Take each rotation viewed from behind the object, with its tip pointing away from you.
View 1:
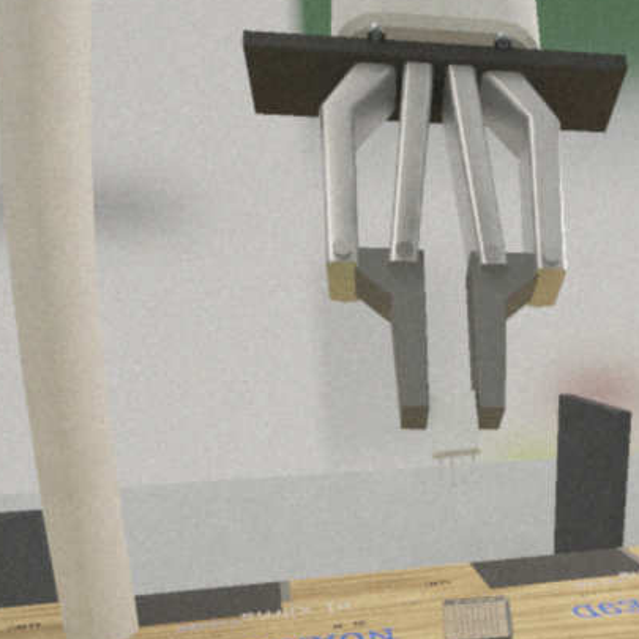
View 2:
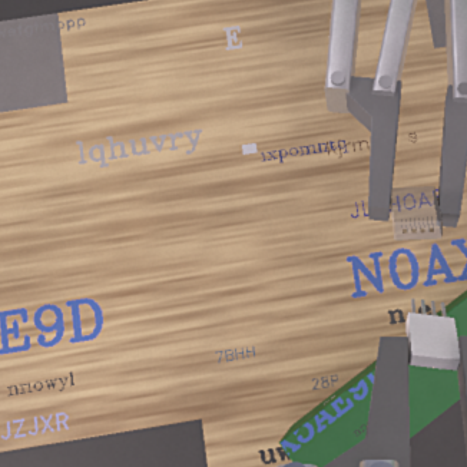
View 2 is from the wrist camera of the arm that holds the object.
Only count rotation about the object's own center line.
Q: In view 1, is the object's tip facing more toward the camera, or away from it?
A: Toward

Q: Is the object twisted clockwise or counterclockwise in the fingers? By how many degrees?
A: 11 degrees clockwise

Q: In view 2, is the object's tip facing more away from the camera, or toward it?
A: Away
